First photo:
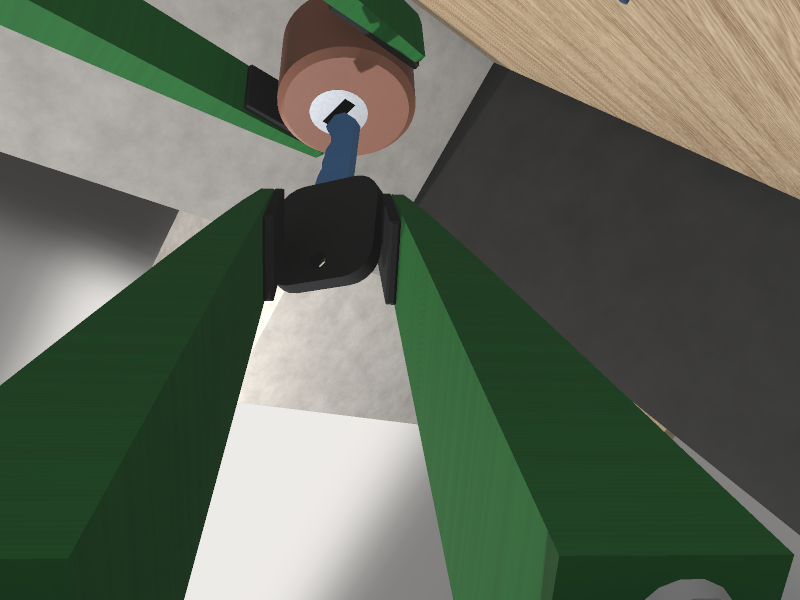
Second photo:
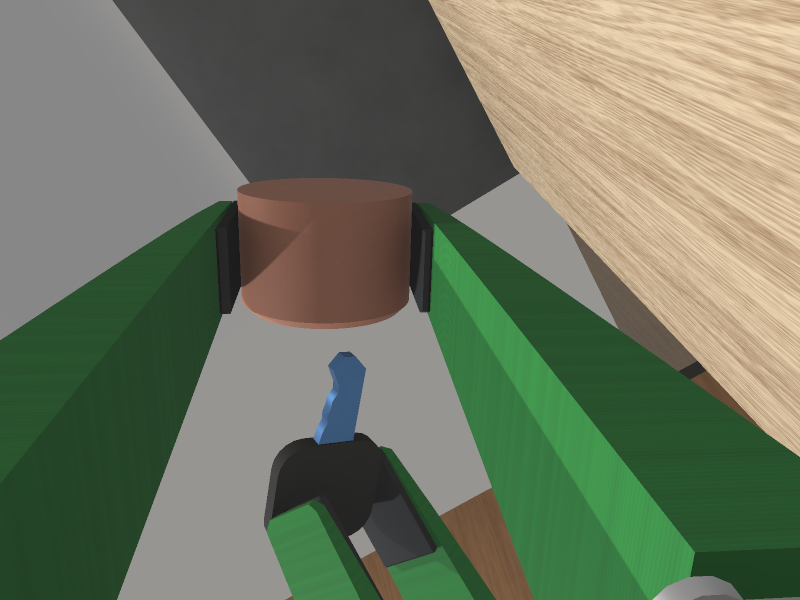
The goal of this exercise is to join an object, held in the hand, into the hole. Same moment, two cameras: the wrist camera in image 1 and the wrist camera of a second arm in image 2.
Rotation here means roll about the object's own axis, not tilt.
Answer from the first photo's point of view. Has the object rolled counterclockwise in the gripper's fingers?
Yes
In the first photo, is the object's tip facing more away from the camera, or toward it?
Away
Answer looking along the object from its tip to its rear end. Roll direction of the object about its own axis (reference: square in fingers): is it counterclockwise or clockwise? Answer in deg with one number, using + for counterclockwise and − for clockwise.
-29
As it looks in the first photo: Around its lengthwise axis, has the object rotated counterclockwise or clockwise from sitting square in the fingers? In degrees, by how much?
29 degrees counterclockwise
